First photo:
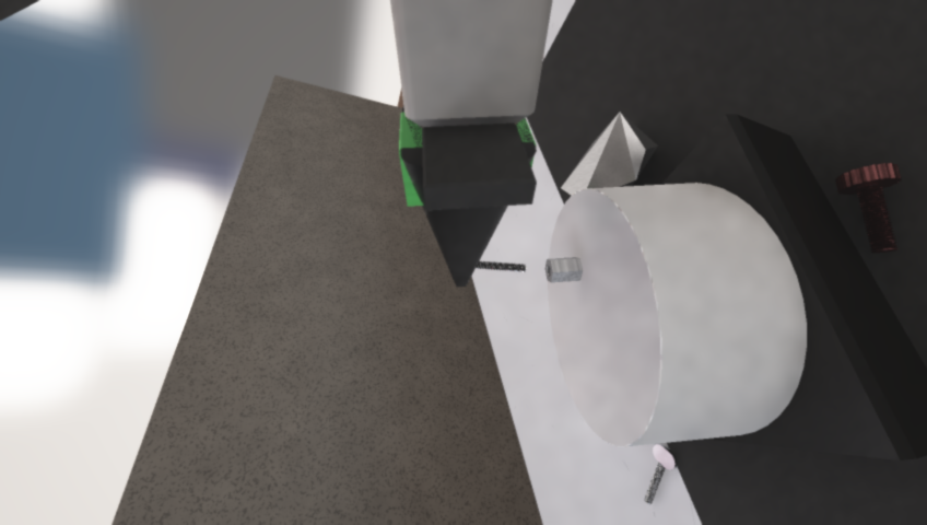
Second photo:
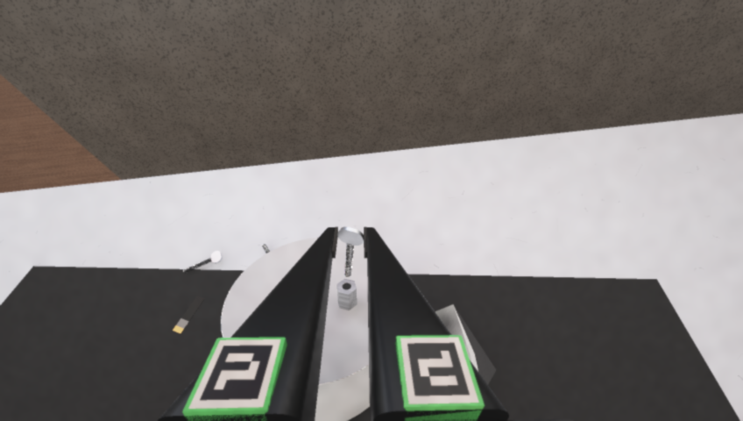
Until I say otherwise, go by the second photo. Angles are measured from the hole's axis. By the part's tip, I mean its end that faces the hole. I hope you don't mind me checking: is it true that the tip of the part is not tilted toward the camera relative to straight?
Yes
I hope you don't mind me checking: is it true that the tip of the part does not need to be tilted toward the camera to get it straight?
No
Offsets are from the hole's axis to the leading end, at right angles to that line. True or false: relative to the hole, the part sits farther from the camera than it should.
False
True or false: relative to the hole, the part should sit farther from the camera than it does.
True
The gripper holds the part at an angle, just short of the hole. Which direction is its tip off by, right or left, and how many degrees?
Left, 4 degrees
